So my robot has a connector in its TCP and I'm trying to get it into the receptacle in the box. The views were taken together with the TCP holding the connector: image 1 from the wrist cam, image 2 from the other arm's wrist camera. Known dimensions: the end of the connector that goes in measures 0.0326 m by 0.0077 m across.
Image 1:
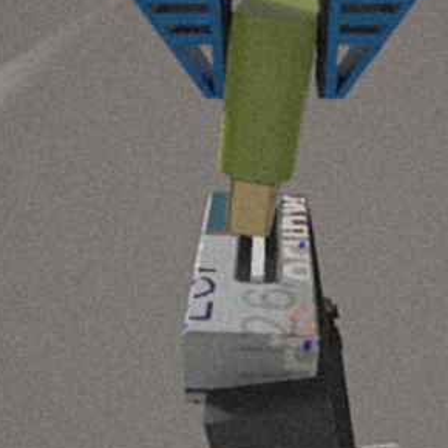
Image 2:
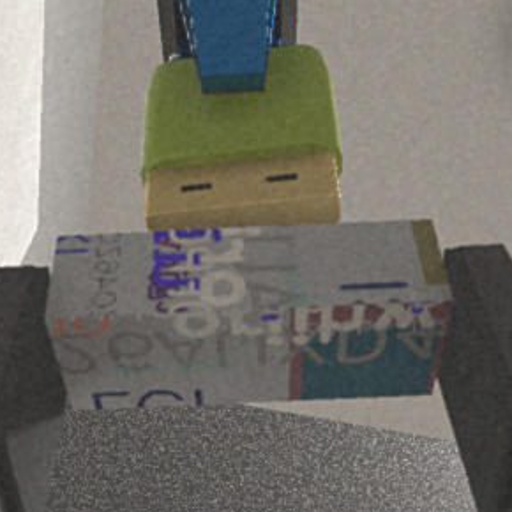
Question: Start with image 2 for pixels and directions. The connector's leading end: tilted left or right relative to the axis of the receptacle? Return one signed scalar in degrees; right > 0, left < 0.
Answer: -1

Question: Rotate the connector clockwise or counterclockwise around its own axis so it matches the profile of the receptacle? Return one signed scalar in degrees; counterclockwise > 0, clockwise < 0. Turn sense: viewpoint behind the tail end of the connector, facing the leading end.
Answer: 6

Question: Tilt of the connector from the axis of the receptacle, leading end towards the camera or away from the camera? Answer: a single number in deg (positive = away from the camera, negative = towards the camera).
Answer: 5

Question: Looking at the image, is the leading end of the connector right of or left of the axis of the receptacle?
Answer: left

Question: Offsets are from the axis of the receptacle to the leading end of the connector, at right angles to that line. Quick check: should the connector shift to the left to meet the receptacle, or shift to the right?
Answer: It should shift to the right.

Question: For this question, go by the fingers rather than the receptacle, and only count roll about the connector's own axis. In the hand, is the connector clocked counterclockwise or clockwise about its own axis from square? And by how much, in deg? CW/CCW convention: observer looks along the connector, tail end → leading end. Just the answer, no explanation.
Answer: clockwise, 6 deg

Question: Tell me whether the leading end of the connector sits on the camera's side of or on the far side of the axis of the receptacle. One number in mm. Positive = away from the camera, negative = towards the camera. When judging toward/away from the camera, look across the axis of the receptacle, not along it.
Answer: 0

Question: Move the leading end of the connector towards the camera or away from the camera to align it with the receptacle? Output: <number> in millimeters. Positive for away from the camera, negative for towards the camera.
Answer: 0

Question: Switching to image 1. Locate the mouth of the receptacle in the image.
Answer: (258,238)

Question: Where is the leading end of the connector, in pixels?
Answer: (257,196)

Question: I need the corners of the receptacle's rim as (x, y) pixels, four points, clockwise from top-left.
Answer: (242,202), (278,204), (279,283), (235,281)

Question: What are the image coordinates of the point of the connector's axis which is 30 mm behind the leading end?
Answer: (277,37)

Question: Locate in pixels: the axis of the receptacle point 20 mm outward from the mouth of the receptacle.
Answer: (262,148)

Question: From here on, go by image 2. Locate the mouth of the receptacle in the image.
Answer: (276,271)

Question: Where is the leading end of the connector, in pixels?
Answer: (242,219)

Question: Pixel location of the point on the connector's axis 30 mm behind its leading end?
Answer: (238,97)

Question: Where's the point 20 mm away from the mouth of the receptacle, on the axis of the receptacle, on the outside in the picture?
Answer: (269,183)

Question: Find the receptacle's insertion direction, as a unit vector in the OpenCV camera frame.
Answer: [0.02, 0.71, -0.70]

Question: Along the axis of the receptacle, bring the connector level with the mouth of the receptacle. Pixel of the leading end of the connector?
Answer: (245,274)

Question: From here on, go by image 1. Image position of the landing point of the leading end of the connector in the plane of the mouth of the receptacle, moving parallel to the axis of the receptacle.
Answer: (256,250)

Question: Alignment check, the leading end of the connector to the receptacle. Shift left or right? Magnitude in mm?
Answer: 0 mm

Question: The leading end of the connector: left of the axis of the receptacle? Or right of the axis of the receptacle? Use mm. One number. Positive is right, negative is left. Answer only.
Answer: 0

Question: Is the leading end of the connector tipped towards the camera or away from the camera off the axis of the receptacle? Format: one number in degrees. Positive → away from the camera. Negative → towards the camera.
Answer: -1

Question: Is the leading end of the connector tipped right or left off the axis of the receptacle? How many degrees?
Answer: left, 5 deg
